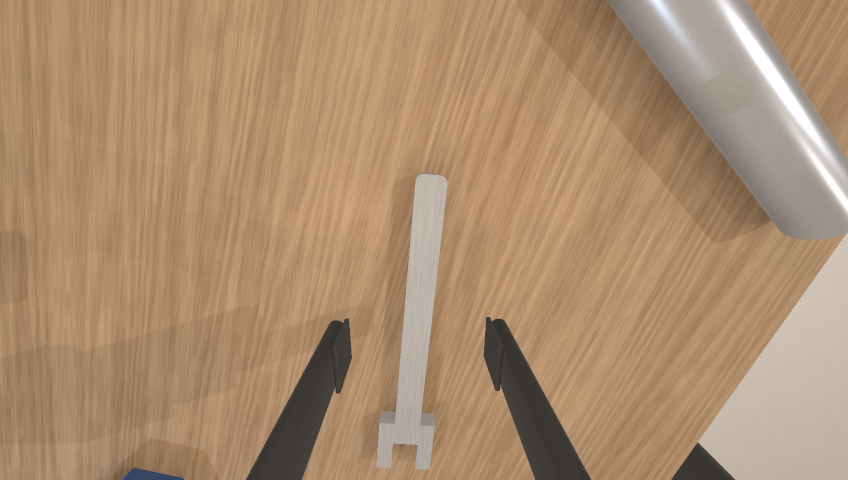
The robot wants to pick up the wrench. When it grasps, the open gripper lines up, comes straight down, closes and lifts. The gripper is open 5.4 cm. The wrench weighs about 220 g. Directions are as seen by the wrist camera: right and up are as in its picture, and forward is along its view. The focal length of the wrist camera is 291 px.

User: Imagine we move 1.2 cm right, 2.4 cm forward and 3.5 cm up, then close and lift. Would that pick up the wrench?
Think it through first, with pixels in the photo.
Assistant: Open fingertips: [387, 248] and [498, 247]
Their height above the table: 1.3 cm
Way in: clear.
Between the pads: nothing. They close 0.4 cm short of it.
Answer: No.

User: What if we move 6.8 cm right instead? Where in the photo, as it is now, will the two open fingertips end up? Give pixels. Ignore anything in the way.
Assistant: [521, 338] and [653, 336]

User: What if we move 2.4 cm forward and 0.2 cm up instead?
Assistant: [363, 316] and [474, 315]

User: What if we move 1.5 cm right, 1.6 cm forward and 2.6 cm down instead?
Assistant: [392, 384] and [510, 382]

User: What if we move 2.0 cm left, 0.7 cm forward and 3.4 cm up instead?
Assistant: [306, 253] and [434, 253]

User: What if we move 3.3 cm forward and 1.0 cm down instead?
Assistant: [366, 337] and [471, 335]

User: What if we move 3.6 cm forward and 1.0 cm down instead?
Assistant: [367, 333] and [470, 332]

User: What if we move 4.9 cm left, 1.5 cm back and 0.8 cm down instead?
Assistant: [199, 374] and [354, 372]
